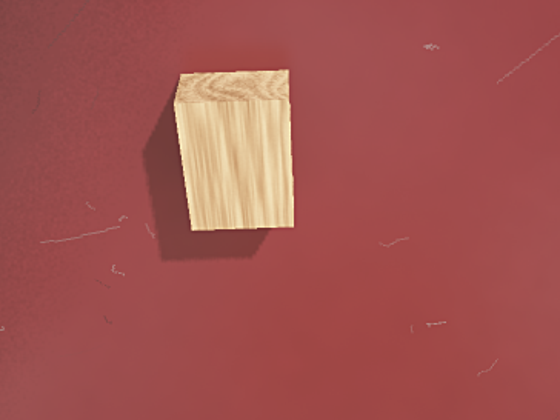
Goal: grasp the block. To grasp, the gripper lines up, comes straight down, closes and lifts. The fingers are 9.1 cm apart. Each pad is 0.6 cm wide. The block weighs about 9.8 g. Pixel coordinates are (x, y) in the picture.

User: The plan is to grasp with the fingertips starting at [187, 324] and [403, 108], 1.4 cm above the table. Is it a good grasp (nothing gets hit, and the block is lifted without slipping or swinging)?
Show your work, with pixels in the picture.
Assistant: Way in: clear.
The fingers overlap it by 0.3 cm from their tips.
They only catch its edge, so the first finger pushes it aside.
Answer: No
